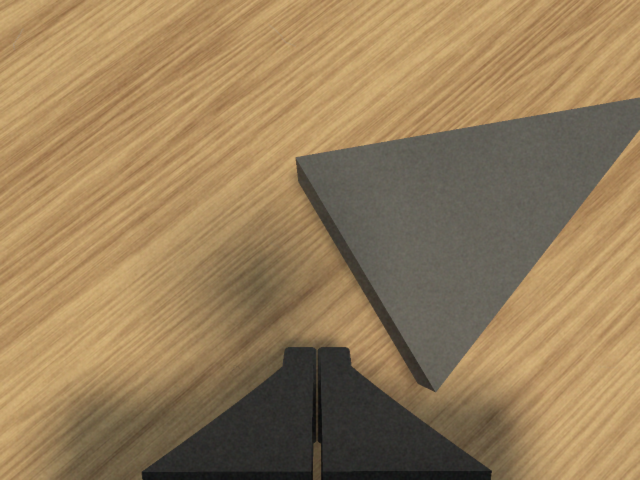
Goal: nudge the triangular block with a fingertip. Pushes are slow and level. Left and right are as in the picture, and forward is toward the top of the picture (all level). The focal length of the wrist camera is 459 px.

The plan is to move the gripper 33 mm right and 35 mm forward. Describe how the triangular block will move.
It slides along with almost no turn.
